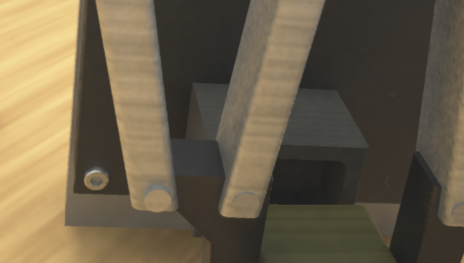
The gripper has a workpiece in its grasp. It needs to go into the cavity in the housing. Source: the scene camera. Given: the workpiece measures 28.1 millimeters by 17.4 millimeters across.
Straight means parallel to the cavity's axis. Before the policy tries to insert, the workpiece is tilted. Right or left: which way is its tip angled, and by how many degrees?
Left, 2.0 degrees
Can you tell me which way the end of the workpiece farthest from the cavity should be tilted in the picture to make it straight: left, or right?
Left
